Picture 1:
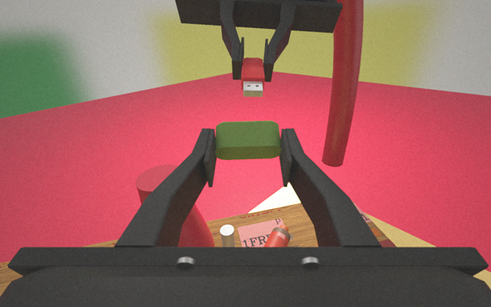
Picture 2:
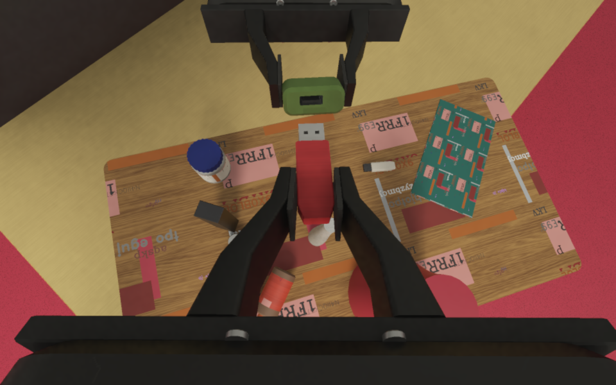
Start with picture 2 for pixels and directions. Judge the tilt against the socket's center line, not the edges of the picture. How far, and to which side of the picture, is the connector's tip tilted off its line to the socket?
8° to the right
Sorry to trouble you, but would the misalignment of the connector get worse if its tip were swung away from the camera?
No
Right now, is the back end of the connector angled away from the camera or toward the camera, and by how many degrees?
Away from the camera, 20 degrees
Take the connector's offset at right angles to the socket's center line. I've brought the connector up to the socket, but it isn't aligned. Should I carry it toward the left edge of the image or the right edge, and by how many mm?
The right edge, 3.5 mm
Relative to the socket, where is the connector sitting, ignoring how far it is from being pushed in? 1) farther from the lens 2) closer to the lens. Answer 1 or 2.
1
